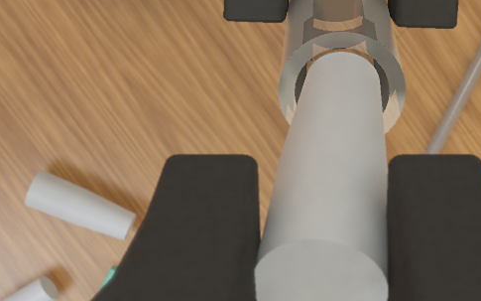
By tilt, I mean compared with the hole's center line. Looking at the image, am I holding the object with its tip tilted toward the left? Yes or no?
No

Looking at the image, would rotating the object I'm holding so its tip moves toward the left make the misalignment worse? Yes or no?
No

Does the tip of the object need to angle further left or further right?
Further left

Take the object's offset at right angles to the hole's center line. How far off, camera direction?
1.8 mm too close to the camera.

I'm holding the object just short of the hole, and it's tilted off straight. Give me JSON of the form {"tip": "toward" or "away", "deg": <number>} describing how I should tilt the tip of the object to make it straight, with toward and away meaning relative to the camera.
{"tip": "away", "deg": 11.1}

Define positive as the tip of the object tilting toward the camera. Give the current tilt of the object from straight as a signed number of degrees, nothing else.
11.1

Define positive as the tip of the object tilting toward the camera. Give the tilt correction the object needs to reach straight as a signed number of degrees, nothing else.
-11.1
